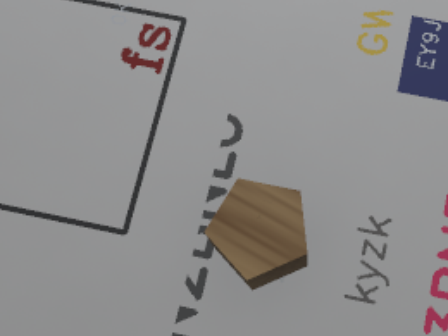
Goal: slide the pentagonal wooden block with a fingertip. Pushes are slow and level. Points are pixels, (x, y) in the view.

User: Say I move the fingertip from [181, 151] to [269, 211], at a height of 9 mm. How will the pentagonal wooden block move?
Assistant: It slides, and turns clockwise by about 35° (seen from above).

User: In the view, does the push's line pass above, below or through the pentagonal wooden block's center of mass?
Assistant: Above it
